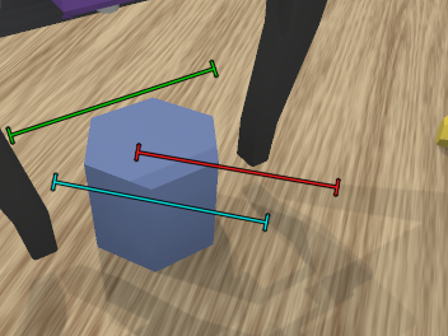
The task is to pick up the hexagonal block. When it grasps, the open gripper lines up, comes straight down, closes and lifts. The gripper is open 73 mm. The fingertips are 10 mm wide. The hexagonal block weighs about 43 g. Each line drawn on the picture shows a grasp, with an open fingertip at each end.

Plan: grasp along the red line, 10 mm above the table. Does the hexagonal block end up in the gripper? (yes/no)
no
